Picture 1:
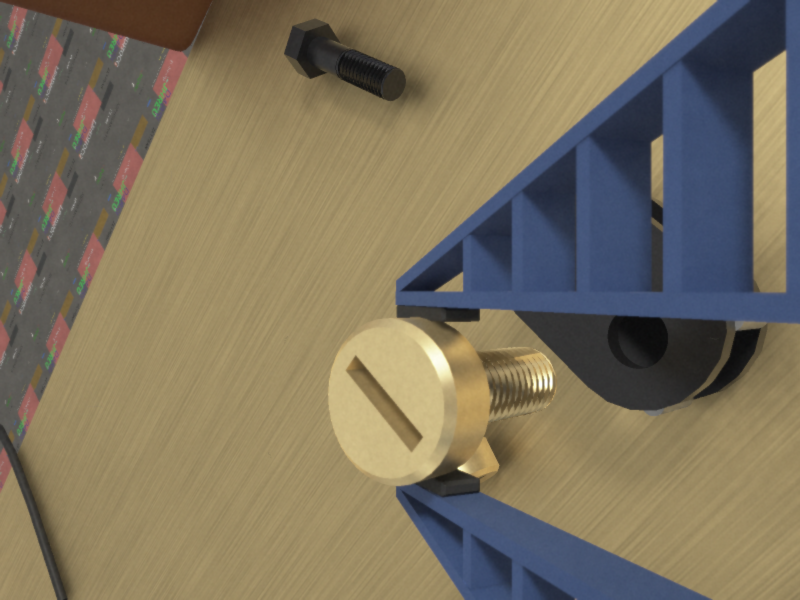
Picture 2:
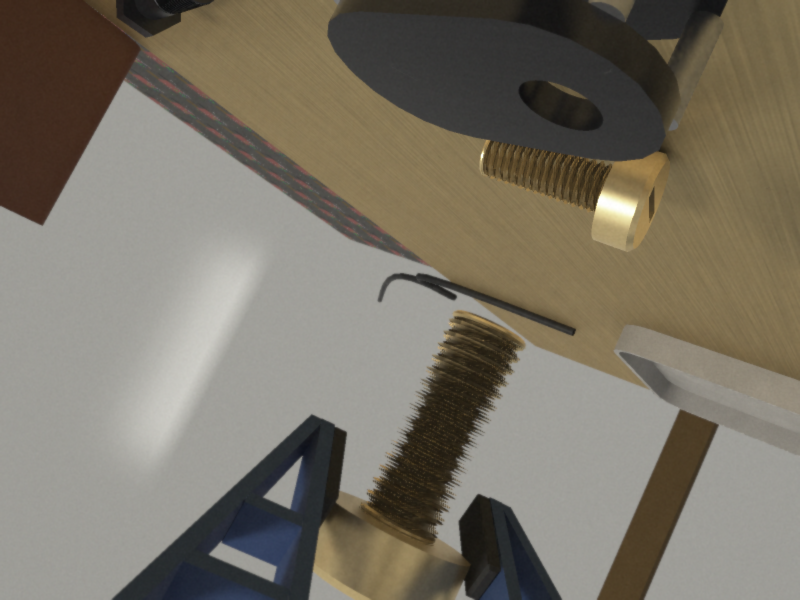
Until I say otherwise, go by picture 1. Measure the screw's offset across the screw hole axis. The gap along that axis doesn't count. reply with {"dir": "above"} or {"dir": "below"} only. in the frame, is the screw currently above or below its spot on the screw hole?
{"dir": "below"}
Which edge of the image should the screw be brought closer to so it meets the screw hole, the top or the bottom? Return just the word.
top
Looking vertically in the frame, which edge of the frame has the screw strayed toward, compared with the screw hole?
The bottom edge
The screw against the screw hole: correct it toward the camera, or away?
toward the camera
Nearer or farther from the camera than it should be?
farther
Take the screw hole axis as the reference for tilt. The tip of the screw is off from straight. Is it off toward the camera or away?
away
